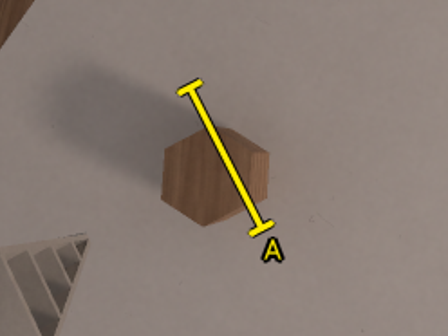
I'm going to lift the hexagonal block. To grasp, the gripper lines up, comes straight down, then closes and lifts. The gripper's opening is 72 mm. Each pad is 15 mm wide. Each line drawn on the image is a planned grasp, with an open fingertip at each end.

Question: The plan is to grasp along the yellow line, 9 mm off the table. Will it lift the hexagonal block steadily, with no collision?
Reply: Yes
